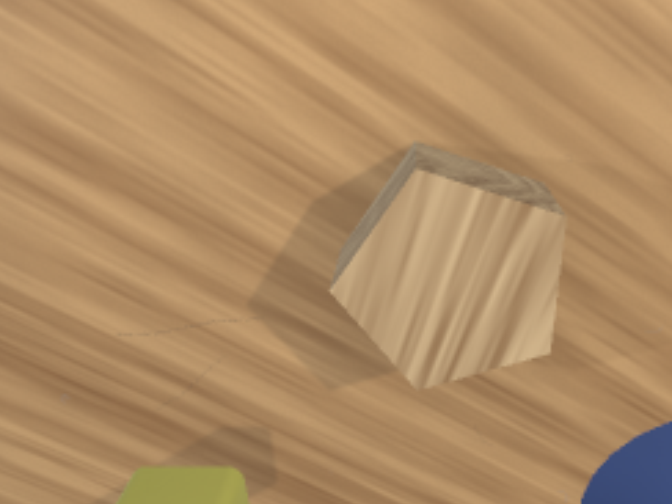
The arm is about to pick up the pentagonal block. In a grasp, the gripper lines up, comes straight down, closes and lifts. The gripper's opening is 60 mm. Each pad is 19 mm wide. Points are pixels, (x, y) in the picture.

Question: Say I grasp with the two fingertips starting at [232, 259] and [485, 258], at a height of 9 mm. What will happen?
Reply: A finger hits the pentagonal block on the way in.
